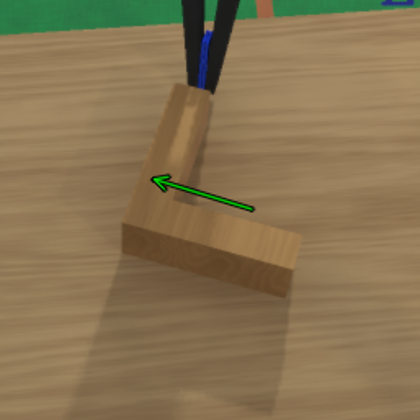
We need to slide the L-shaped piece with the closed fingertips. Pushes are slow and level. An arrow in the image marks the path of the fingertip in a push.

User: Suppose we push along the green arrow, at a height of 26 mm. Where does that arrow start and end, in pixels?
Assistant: From [252, 209] to [154, 179]

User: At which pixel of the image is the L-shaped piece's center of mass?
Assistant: [192, 203]

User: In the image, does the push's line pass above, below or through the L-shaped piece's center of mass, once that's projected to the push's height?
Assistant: Through it

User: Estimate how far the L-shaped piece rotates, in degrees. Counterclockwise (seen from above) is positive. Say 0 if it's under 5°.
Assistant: 0
